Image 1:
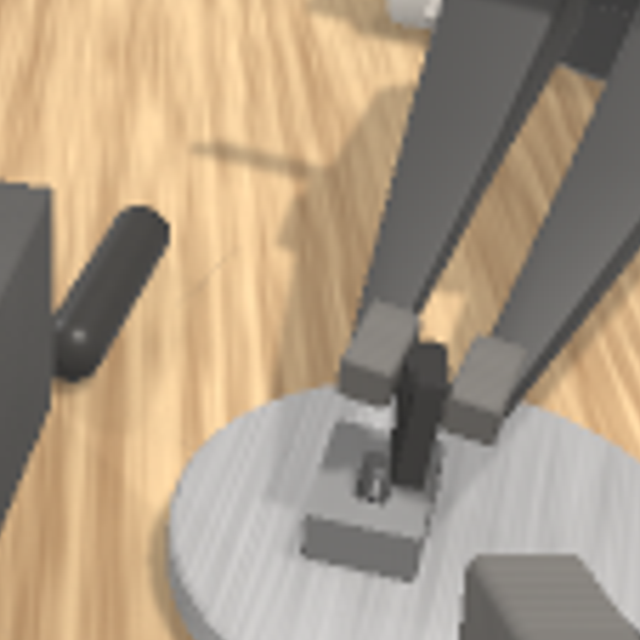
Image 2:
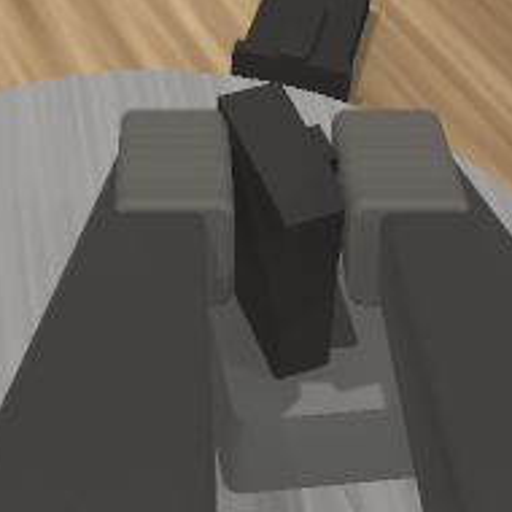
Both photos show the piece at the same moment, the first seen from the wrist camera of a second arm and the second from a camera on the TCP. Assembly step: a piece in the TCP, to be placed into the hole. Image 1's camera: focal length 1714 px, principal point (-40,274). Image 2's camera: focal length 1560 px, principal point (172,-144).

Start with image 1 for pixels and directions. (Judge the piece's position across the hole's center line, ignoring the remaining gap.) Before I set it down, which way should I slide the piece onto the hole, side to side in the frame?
Left

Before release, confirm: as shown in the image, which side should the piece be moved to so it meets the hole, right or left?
Left

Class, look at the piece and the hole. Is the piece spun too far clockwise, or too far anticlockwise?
anticlockwise

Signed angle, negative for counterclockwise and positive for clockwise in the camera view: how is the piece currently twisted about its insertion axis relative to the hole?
-11°

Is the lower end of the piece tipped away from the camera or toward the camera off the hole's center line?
toward

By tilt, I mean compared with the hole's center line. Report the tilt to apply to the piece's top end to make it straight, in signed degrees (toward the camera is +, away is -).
+5°

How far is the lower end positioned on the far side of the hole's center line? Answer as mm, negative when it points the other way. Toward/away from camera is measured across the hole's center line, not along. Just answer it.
+2.8

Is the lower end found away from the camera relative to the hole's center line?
yes

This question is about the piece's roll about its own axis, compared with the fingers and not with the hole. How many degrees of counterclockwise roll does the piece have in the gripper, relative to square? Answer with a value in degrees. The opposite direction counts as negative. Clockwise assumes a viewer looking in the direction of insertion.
+20

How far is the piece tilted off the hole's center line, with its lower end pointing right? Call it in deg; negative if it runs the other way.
-5

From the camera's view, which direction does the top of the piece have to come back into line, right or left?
Left

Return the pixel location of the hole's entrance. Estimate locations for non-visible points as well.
(376,476)

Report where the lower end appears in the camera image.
(405,467)

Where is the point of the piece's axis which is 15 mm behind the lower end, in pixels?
(424,390)

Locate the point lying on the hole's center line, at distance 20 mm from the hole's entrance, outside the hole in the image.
(390,377)

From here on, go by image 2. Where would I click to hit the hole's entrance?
(310,289)

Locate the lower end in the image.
(273,313)

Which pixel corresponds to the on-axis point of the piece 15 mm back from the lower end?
(280,194)

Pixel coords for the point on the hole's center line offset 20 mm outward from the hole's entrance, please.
(335,113)

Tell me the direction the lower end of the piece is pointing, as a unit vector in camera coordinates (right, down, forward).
[0.00, 0.81, 0.59]

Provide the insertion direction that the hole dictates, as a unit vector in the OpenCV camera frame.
[-0.06, 0.86, 0.50]

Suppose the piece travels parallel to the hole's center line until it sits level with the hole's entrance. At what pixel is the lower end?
(272,320)

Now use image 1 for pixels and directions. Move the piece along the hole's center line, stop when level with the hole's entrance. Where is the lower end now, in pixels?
(404,470)

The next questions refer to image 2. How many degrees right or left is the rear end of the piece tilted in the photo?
2° left.

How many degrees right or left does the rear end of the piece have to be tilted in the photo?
2° right.
